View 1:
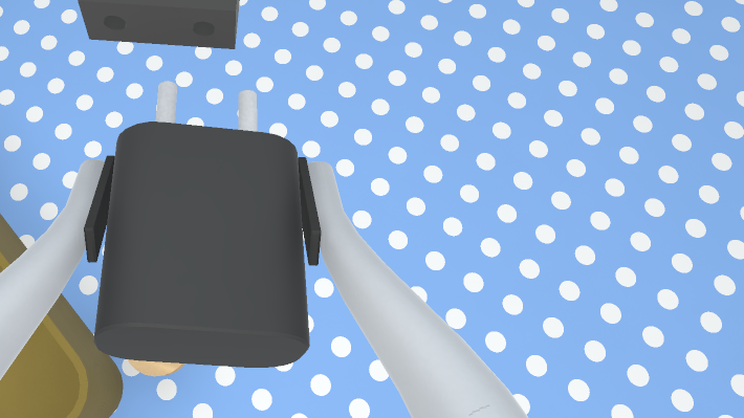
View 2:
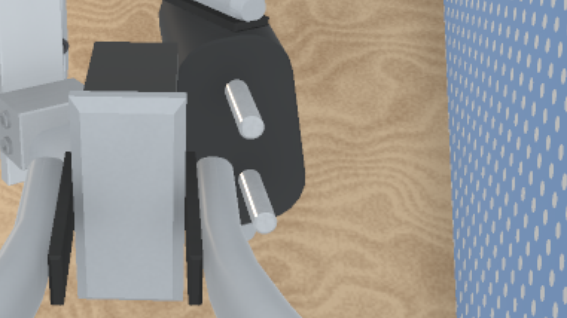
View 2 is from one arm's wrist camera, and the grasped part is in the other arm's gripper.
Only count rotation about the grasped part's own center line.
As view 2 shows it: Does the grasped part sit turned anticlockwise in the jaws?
Yes
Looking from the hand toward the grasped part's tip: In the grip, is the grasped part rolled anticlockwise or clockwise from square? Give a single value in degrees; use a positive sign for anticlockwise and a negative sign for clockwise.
-9.4
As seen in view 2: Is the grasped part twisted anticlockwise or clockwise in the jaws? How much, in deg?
Anticlockwise, 9.4°
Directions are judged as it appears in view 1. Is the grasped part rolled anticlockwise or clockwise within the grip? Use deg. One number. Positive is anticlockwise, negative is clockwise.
-9.4
